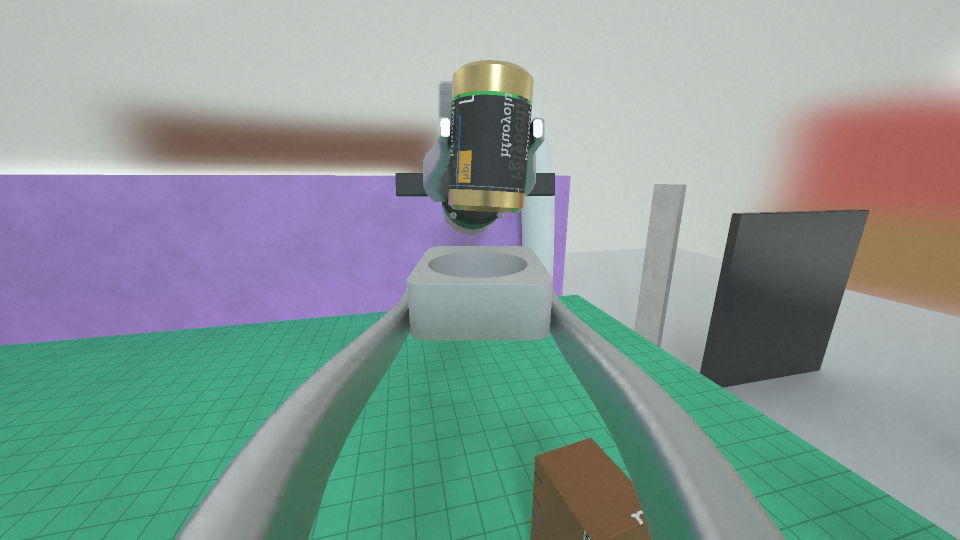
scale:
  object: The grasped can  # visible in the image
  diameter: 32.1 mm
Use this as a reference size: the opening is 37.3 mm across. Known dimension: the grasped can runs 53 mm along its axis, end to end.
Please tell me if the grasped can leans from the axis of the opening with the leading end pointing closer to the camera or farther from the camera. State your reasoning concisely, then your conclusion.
Leading end at [485, 210]
50 mm back along its center line: [492, 82]
If it were straight, that would be at [486, 79]
The difference has a component of 2.8 px farther from the camera
At about 0.69 px/mm, that's 2.8 / 0.69 = 4.1 mm
Its rear end leans asin(4.1 / 50) = 5° that way, so its leading end points closer to the camera
=> closer

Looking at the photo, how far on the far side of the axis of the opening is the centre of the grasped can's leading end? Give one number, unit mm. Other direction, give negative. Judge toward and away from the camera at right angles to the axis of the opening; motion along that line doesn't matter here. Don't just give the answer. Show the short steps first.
Leading end at [485, 210], opening at [477, 262]
Gap along the axis ≈ 17.1 mm
Pushed straight in, it lands at [485, 249]
Its miss has a component of 13.1 px farther from the camera
Scale that way ≈ 0.59 px/mm
Offset = 13.1 / 0.59 = 22.2 mm
=> 22.2

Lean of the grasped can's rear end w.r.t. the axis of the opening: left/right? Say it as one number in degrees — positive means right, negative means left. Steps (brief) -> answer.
Leading end at [485, 210]
50 mm back along its center line: [492, 82]
If it were straight, that would be at [486, 79]
The difference has a component of 6.8 px right
At about 2.56 px/mm, that's 6.8 / 2.56 = 2.7 mm
Its rear end leans asin(2.7 / 50) = 3° that way, so its leading end points left
=> 3

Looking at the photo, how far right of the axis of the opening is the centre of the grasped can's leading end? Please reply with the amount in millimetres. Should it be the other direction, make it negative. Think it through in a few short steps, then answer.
Leading end at [485, 210], opening at [477, 262]
Gap along the axis ≈ 17.1 mm
Pushed straight in, it lands at [485, 249]
Its miss has a component of 7.5 px right
Scale that way ≈ 2.43 px/mm
Offset = 7.5 / 2.43 = 3.1 mm
=> 3.1
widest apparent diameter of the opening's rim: 99 px
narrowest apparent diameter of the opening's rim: 26 px
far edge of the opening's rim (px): [478, 251]
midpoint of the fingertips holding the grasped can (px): [492, 127]
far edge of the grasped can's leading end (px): [485, 209]
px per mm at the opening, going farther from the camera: 0.7
